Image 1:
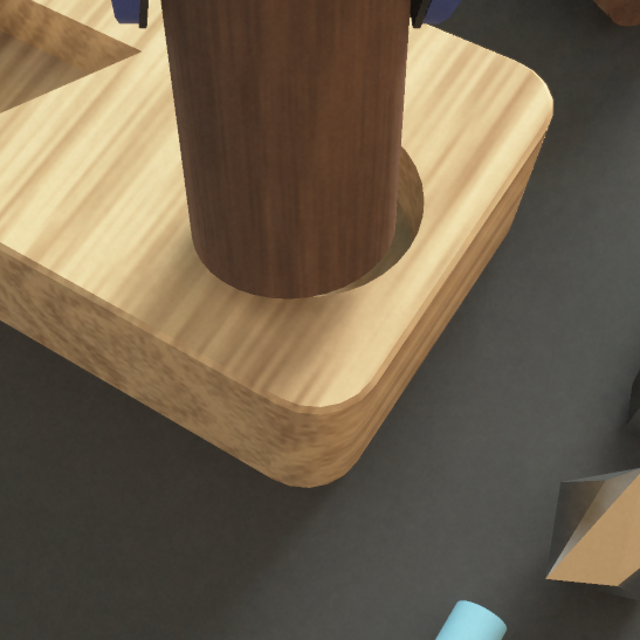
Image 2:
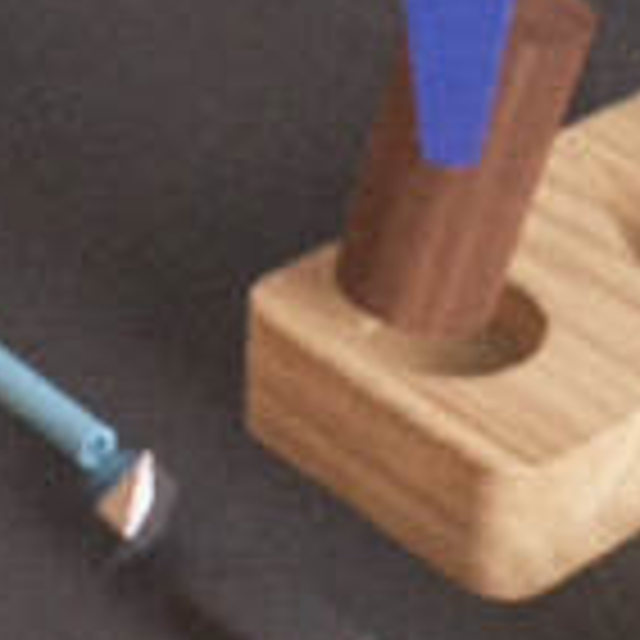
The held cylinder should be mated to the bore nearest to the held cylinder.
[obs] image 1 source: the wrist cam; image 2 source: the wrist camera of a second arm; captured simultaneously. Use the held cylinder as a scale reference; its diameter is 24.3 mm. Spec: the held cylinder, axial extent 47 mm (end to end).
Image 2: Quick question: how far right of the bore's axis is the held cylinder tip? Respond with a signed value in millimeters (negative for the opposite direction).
-5

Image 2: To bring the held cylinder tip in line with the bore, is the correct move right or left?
Right

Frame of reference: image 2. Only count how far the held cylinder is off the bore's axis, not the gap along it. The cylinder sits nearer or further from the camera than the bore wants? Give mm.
Further, 3 mm.

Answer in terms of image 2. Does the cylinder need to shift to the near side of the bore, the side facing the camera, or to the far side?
near

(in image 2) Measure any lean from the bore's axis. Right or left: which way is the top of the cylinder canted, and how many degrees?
Right, 10 degrees

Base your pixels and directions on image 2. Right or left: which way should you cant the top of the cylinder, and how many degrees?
Left, 10 degrees

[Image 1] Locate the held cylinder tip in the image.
[292, 222]

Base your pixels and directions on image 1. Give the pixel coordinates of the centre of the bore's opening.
[305, 198]

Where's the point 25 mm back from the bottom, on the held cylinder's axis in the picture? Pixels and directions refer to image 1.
[286, 50]

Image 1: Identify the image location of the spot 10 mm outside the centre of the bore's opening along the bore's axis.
[310, 147]

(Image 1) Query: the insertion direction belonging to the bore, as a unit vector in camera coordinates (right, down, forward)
[0.11, 0.42, 0.90]

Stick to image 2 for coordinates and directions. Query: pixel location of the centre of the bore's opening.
[448, 319]

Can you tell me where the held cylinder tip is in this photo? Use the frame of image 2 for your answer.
[413, 287]

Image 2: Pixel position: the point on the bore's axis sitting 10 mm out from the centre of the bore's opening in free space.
[454, 262]

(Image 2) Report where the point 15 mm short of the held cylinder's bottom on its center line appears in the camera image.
[441, 201]

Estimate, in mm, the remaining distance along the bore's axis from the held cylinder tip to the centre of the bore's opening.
3 mm

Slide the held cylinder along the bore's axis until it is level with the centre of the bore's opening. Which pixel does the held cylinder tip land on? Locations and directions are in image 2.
[412, 305]

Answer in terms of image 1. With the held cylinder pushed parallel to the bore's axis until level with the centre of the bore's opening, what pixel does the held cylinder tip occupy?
[290, 237]
